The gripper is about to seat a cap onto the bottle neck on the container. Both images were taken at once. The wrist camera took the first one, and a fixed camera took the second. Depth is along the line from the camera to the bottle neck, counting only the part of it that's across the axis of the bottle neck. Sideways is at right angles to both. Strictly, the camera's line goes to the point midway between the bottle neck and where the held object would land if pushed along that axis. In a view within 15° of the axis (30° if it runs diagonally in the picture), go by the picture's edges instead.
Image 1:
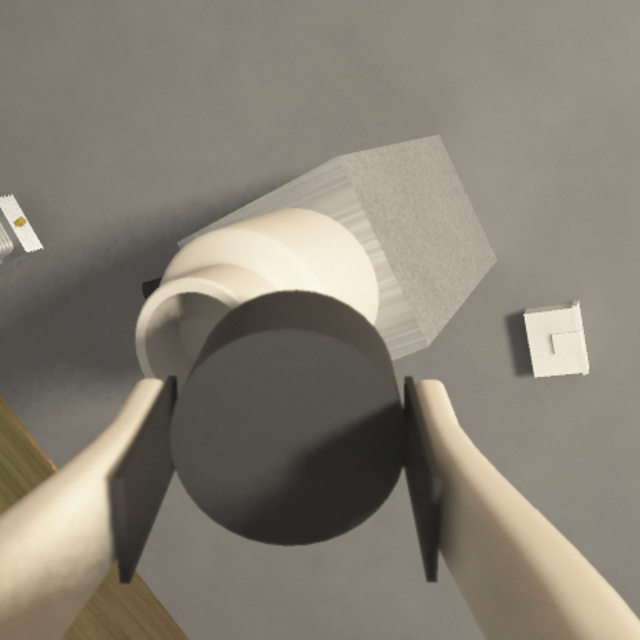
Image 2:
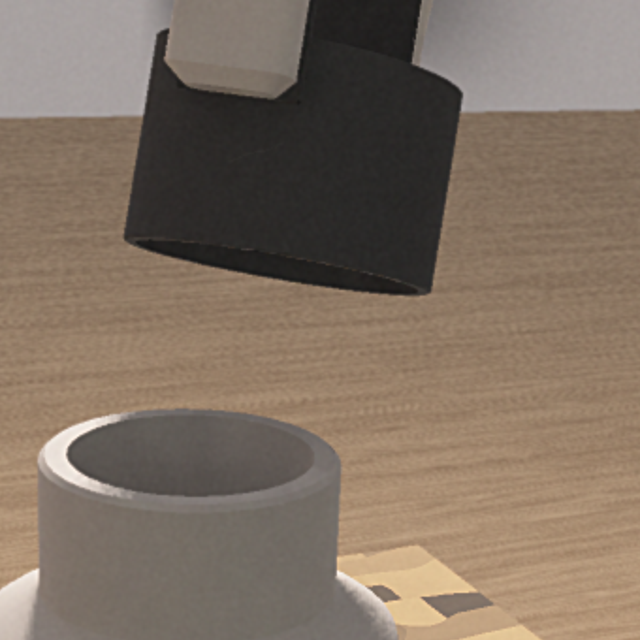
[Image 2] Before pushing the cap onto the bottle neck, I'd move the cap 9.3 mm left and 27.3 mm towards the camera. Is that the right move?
Not yet. Swing the cap's back end 8 degrees left and 19 degrees towards the camera, pivoting on its leading end. Then make that move, and guide it straight on.
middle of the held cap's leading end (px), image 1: (295, 385)
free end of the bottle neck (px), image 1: (198, 351)
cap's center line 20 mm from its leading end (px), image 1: (290, 429)
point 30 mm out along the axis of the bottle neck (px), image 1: (116, 400)
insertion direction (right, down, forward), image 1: [0.33, -0.26, 0.91]
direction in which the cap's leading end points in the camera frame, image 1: [-0.02, -0.28, 0.96]
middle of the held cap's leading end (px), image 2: (278, 268)
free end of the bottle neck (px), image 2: (192, 453)
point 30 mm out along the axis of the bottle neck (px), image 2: (197, 186)
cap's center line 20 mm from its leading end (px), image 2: (305, 107)
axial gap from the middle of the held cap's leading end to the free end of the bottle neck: 14.6 mm
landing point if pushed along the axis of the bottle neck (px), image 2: (275, 382)
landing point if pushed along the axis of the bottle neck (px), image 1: (322, 361)
